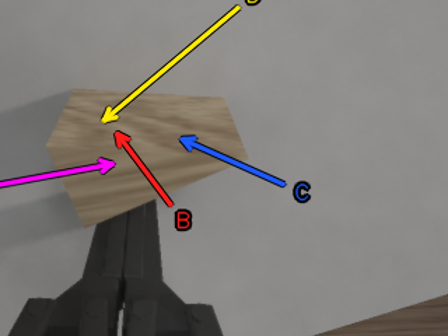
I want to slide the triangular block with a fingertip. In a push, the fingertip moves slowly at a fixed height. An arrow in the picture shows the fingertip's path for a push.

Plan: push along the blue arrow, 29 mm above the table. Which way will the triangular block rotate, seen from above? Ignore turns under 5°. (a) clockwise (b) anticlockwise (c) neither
b
